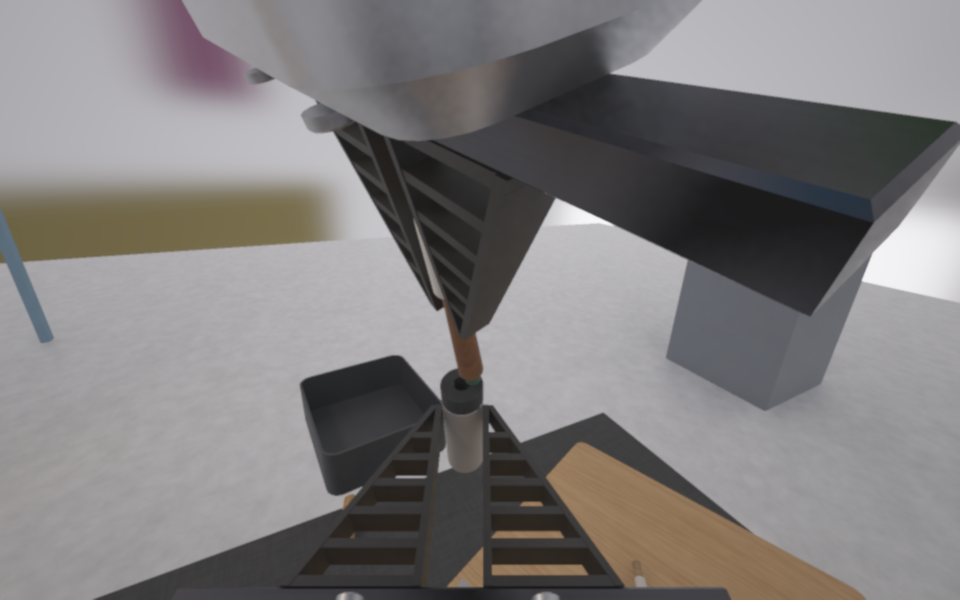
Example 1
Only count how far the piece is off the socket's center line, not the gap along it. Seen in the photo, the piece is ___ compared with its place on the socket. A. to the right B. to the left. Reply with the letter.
A

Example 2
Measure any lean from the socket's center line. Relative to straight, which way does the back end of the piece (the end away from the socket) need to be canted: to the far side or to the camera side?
Far side

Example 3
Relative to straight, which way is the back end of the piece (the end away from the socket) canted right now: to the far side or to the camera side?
Camera side

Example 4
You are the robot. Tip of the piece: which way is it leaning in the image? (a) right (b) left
a

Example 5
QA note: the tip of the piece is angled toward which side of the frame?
Right

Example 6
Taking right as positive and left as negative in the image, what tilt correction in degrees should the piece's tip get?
-6°
